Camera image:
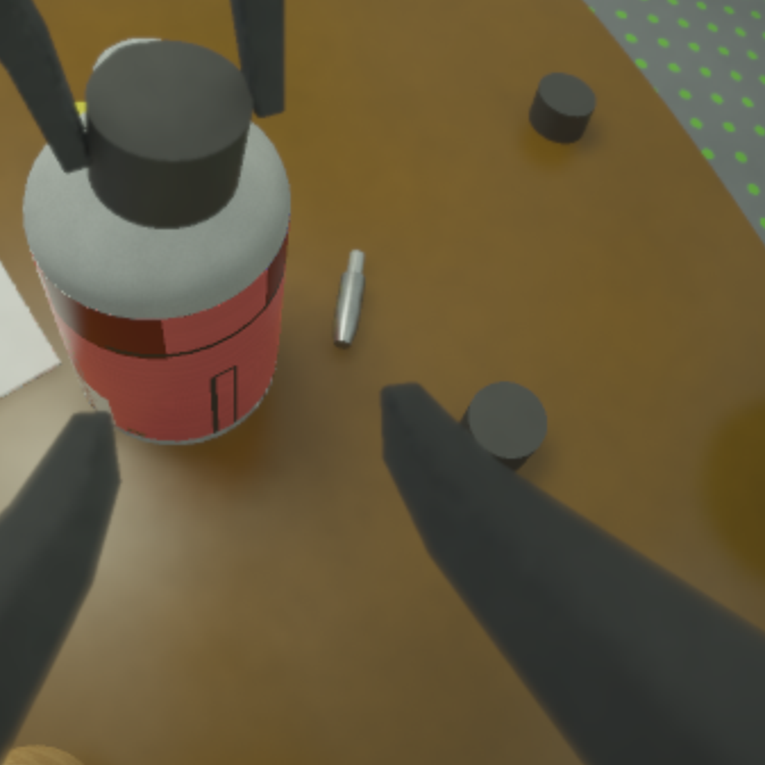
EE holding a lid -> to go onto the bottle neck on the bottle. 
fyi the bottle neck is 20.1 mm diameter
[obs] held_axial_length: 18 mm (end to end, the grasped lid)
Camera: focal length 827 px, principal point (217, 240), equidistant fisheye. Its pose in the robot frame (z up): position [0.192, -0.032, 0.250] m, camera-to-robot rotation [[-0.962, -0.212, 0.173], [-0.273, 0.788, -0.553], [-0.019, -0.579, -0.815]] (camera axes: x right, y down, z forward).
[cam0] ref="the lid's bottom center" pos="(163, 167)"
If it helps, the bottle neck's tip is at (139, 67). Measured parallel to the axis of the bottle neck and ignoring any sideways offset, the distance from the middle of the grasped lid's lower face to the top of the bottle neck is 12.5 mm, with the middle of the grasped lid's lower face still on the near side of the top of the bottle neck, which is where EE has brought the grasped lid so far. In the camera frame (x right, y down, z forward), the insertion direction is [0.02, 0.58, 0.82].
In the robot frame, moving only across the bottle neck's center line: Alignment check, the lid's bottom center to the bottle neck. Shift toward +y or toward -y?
-y
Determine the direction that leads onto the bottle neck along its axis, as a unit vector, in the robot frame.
[0.00, 0.00, -1.00]
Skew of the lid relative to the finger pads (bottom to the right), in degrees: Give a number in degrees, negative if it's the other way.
-13
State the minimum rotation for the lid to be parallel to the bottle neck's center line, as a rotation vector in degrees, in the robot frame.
[-1, 7, 0]
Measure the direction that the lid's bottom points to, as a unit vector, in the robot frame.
[0.12, 0.02, -0.99]
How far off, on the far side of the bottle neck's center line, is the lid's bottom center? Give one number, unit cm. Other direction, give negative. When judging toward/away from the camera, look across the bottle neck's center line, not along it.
-4.0
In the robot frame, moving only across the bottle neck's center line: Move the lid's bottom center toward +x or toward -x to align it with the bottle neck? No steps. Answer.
+x
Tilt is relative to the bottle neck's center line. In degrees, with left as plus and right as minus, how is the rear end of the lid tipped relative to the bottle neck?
-7°
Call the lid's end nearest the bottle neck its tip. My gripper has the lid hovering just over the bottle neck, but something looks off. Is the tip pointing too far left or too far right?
Too far left.
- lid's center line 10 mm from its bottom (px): (166, 128)
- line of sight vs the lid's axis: 40°
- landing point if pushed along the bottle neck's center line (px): (168, 212)
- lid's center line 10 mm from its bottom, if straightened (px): (159, 128)
